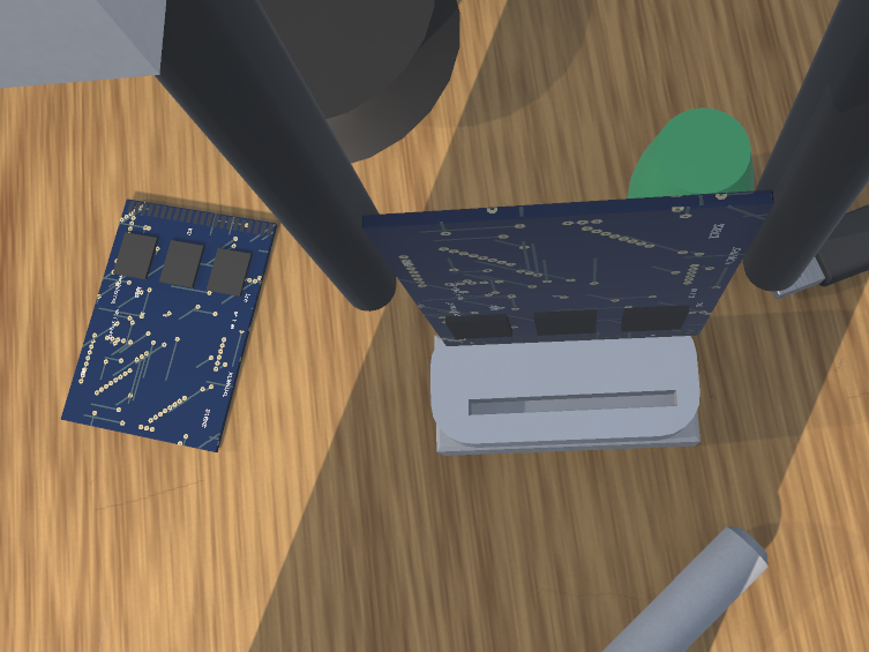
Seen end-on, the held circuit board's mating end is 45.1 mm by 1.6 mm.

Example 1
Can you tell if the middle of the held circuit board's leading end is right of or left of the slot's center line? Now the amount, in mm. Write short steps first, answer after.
Leading end at (570, 336), slot at (571, 402)
Gap along the axis ≈ 44.2 mm
Pushed straight in, it lands at (572, 379)
Its miss has a component of 2.4 px right
Scale that way ≈ 4.41 px/mm
Offset = 2.4 / 4.41 = 0.5 mm
So: Right, 0.5 mm
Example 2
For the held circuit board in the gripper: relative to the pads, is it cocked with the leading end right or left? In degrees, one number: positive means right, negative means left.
0
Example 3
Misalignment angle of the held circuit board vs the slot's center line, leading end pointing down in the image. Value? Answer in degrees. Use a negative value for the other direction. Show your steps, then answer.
Leading end at (570, 336)
50 mm back along its center line: (564, 248)
If it were straight, that would be at (564, 248)
The difference has a component of 0.0 px down in the image
At about 7.61 px/mm, that's 0.0 / 7.61 = 0.0 mm
Its back end leans asin(0.0 / 50) = 0° that way
So: 0
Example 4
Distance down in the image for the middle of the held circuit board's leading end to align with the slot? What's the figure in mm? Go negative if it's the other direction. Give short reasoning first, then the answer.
Leading end at (570, 336), slot at (571, 402)
Gap along the axis ≈ 44.2 mm
Pushed straight in, it lands at (572, 379)
Its miss has a component of 23.1 px up in the image
Scale that way ≈ 4.33 px/mm
Offset = 23.1 / 4.33 = 5.3 mm
So: 5.3
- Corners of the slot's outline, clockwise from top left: (468, 399), (676, 389), (677, 406), (468, 415)
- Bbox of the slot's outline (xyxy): [468, 389, 677, 415]
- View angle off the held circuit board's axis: 13°
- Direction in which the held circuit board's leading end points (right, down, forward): [0.13, 0.22, 0.97]
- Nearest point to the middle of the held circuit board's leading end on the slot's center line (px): (567, 366)
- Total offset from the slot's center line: 5.4 mm
